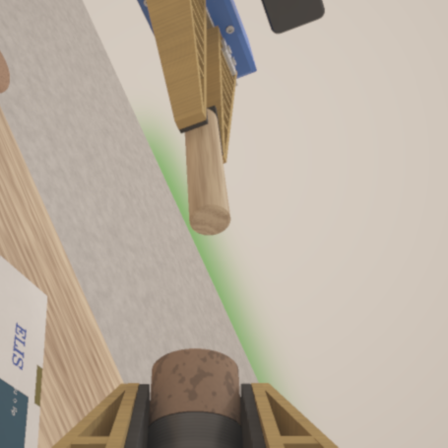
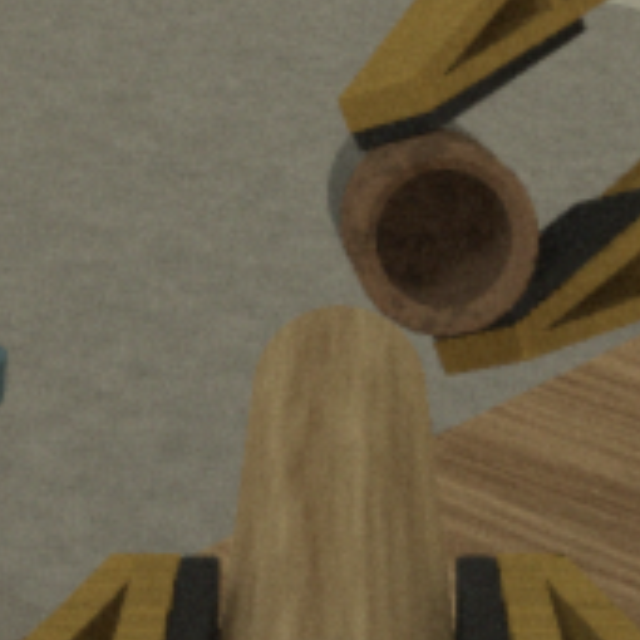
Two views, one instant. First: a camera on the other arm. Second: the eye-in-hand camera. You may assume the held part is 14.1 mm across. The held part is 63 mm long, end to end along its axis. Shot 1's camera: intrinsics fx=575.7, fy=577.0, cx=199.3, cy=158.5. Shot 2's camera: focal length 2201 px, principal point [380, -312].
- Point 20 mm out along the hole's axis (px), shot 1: [195, 298]
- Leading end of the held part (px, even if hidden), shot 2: [339, 388]
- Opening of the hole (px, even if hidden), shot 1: [195, 369]
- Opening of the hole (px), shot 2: [445, 240]
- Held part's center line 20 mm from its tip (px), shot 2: [339, 478]
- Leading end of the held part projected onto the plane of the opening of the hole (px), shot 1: [214, 399]
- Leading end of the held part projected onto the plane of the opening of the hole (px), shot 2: [294, 254]
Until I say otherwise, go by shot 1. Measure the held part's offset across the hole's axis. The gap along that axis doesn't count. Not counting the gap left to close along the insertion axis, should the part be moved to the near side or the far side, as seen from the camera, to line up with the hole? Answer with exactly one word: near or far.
near
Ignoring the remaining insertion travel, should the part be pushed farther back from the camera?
No.
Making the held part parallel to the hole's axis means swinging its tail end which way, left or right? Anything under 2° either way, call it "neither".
Right
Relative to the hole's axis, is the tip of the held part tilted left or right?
Right
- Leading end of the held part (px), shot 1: [210, 222]
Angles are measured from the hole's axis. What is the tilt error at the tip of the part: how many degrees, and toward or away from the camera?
6° toward the camera
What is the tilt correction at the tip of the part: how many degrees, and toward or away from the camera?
6° away from the camera
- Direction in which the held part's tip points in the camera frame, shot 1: [0.05, 0.59, -0.80]
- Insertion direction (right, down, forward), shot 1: [0.00, 0.68, -0.74]
